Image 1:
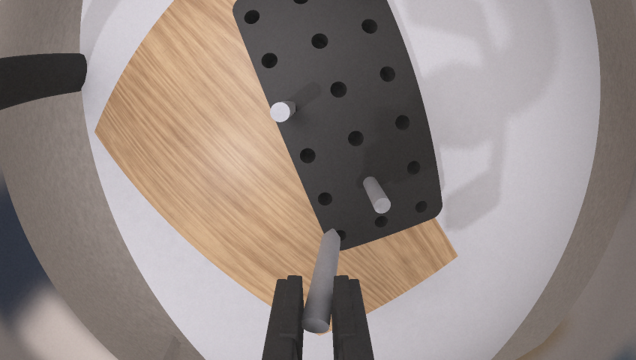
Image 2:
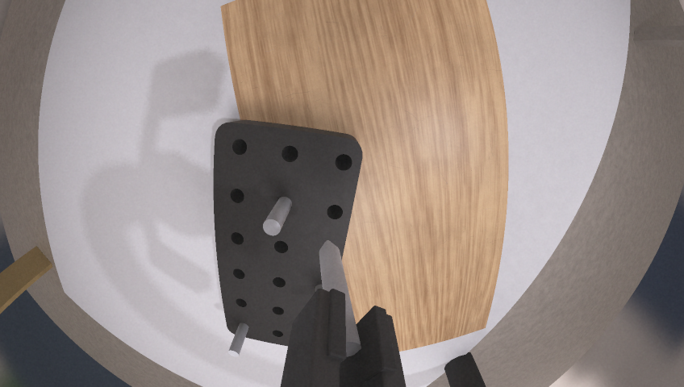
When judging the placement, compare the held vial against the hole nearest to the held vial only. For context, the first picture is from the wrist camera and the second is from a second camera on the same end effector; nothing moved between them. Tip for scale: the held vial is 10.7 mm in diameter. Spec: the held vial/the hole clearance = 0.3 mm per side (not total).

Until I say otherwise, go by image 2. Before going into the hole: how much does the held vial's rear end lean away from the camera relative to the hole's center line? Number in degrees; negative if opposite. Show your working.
Tip at (327, 242)
30 mm back along its center line: (333, 279)
If it were straight, that would be at (324, 276)
The difference has a component of 3.4 px further from the camera
At about 1.73 px/mm, that's 3.4 / 1.73 = 2.0 mm
Its rear end leans asin(2.0 / 30) = 4° that way, so its tip points nearer to the camera
So: 4
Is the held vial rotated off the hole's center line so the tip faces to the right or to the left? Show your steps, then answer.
Tip at (327, 242)
30 mm back along its center line: (333, 279)
If it were straight, that would be at (324, 276)
The difference has a component of 9.0 px to the right
At about 2.27 px/mm, that's 9.0 / 2.27 = 4.0 mm
Its rear end leans asin(4.0 / 30) = 8° that way, so its tip points to the left
So: Left
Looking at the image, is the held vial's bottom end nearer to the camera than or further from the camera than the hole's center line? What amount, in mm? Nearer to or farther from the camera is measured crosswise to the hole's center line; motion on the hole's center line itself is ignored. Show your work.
Image 2: tip at (327, 242), hole at (334, 212)
Image 1: tip at (332, 230), hole at (325, 199)
Let g be the gap along the axis, d the offset away from image 2's camera, and s the offset to the right in image 2
s ≈ -3.1 mm
In image 2 it looks 16.5 mm out along the axis: 0.4 g + 0.92 d + 0.02 s = 16.5
In image 1 it looks 18.9 mm out along the axis: 0.43 g - 0.84 d + 0.34 s = 18.9
Solving: g = 44.1 mm, d = -1.2 mm
So: 1.2 mm nearer
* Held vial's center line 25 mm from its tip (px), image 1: (327, 257)
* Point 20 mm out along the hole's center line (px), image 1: (325, 211)
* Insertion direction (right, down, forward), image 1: [0.00, -0.36, 0.93]
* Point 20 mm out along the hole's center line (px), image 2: (334, 224)
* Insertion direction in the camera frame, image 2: [-0.01, -0.33, 0.94]
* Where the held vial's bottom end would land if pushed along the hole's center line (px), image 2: (330, 210)
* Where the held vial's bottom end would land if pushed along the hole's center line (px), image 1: (329, 198)
